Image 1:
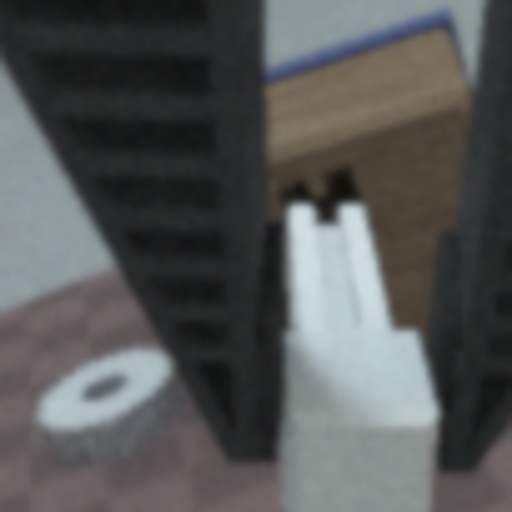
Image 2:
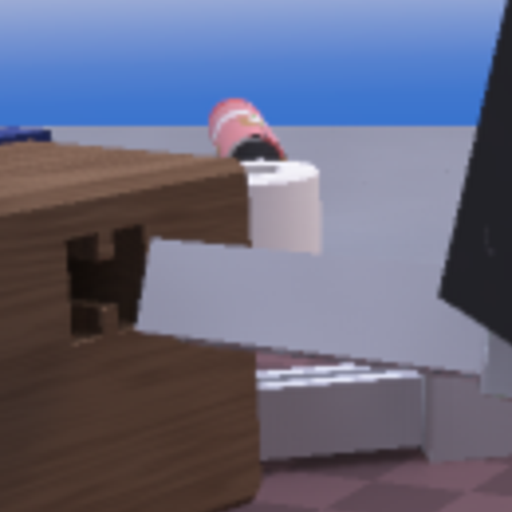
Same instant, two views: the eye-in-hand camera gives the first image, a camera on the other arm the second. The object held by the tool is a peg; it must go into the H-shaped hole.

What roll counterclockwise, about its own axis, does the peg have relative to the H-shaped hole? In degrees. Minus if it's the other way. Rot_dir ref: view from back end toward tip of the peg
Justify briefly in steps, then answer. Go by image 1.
Across its tip, its midline runs from (289, 238) to (360, 239)
Matched to the H-shaped hole, that would run from (290, 250) to (358, 227)
So it's rolled about 20° clockwise
=> -20
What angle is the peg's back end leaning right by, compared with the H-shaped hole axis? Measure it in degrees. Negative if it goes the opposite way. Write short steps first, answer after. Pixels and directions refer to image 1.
Tip at (324, 239)
50 mm back along its center line: (346, 384)
If it were straight, that would be at (322, 394)
The difference has a component of 24.0 px right
At about 8.13 px/mm, that's 24.0 / 8.13 = 3.0 mm
Its back end leans asin(3.0 / 50) = 3° that way, so its tip points left
=> 3
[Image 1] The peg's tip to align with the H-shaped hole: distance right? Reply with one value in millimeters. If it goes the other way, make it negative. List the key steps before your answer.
Tip at (324, 239), H-shaped hole at (324, 213)
Gap along the axis ≈ 11.1 mm
Pushed straight in, it lands at (325, 213)
Its miss has a component of 0.1 px right
Scale that way ≈ 6.07 px/mm
Offset = 0.1 / 6.07 = 0.0 mm
=> 0.0
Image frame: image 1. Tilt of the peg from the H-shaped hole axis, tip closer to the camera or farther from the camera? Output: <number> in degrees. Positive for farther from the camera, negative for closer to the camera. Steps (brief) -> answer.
If it were straight, the peg would be seen about 22° from end-on
It's seen about 21° from end-on
Its back end leans 22 - 21 = 1° closer to the camera, so its tip points farther from the camera
=> 1
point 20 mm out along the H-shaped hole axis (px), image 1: (324, 261)
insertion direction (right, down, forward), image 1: [0.05, -0.50, 0.86]
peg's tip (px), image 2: (172, 292)
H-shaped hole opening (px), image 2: (108, 283)
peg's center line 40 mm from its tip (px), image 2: (444, 322)
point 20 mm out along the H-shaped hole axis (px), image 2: (224, 300)
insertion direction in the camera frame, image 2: [-0.77, -0.14, 0.62]
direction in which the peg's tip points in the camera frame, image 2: [-0.81, -0.12, 0.57]
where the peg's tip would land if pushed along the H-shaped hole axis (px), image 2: (108, 283)
